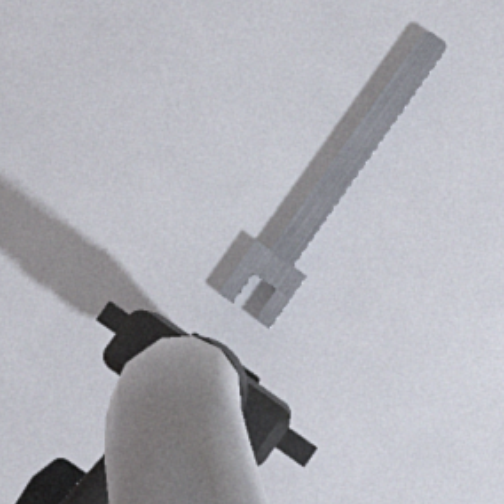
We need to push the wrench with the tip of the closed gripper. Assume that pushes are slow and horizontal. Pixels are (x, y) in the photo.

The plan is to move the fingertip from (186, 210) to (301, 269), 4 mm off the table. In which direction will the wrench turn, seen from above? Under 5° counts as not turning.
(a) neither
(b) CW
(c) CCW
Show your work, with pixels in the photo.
In the photo, it goes mostly right.
The center of mass is at (332, 186).
The push's line passes below the center of mass.
Pushing right, below the center of mass, turns it counterclockwise.
Answer: c
